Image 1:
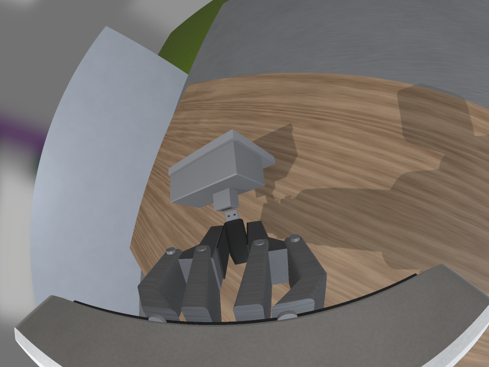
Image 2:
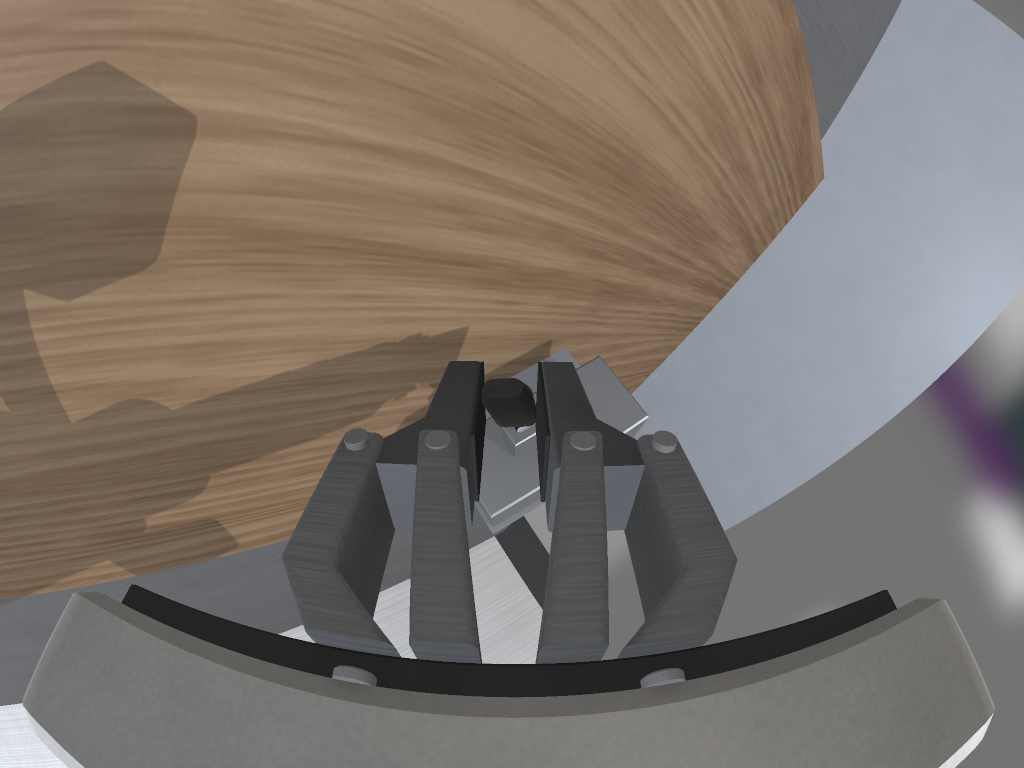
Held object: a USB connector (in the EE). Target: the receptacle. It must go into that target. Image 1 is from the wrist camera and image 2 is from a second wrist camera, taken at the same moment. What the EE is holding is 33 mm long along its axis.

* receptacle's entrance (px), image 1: (226,209)
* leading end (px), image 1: (230,211)
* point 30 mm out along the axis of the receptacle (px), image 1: (231,257)
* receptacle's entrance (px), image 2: (528,423)
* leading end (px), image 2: (518,422)
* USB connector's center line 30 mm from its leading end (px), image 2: (504,391)
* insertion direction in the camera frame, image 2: [-0.01, 0.47, 0.88]
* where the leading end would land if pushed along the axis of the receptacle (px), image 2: (518,425)
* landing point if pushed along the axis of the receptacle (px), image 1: (230,208)

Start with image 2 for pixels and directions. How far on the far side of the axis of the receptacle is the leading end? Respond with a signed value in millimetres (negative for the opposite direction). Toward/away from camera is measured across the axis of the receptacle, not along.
-0.9

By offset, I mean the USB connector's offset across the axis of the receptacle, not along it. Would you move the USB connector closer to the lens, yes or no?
No

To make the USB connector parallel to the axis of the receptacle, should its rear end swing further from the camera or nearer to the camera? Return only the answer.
further

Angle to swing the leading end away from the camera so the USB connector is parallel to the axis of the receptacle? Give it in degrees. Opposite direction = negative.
-10

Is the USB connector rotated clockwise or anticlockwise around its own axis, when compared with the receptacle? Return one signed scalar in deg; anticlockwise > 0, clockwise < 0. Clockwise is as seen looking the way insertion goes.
-32

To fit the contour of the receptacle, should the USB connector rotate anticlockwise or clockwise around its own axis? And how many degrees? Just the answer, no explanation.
anticlockwise, 32°

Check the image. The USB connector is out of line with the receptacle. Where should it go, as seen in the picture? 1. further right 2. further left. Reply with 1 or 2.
1

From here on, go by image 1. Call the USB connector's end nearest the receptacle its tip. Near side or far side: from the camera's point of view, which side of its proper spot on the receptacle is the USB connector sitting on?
Near side

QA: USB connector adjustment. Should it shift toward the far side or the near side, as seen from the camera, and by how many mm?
Far side, 1.0 mm
